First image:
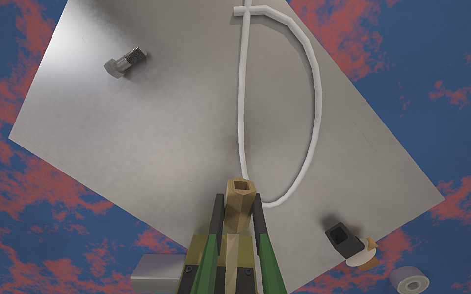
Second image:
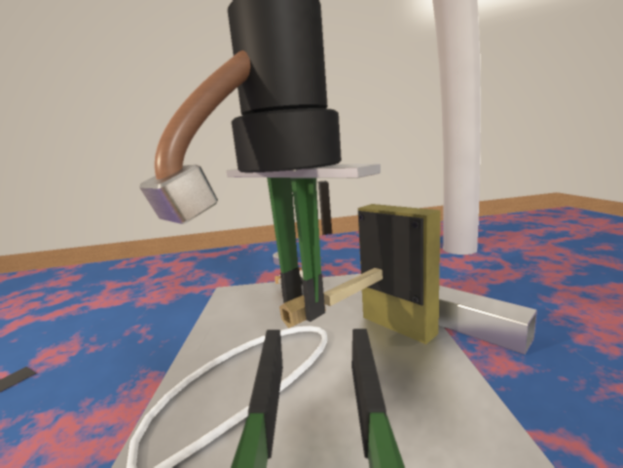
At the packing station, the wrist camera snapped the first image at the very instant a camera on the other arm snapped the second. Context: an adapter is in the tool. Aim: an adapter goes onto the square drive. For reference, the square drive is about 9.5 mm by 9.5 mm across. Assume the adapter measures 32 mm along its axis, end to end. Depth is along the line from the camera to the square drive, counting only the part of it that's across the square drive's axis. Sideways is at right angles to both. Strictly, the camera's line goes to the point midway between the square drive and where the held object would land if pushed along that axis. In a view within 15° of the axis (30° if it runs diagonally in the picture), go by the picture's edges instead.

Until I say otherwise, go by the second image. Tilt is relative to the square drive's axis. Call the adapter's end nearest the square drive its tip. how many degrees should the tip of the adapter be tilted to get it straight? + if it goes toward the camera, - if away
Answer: -4°
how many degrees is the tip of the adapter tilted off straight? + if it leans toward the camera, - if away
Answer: +4°
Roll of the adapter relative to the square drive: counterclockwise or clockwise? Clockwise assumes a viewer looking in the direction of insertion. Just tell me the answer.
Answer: counterclockwise
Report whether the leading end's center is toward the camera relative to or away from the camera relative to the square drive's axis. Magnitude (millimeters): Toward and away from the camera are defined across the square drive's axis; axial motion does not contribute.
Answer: 0 mm
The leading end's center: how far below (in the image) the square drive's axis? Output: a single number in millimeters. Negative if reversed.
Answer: -1
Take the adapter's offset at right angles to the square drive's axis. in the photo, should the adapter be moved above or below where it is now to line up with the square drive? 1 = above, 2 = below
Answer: 2
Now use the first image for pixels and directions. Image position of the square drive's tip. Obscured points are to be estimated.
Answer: [233, 228]
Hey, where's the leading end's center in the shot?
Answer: [235, 221]
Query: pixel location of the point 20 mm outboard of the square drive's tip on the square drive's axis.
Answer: [235, 207]
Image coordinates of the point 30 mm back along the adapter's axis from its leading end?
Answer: [241, 187]
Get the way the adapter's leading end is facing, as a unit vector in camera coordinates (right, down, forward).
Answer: [-0.13, 0.94, 0.33]
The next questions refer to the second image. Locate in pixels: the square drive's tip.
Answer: [326, 299]
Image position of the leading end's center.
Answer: [318, 301]
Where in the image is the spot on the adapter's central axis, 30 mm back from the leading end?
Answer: [287, 315]
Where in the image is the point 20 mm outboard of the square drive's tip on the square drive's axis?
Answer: [308, 308]
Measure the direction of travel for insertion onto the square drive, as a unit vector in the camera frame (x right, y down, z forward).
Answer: [0.75, -0.24, 0.62]
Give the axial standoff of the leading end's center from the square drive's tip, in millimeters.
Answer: 8 mm
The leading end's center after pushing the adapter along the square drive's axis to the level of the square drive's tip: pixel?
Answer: [325, 298]
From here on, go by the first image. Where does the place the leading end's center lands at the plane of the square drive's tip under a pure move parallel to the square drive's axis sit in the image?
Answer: [234, 229]
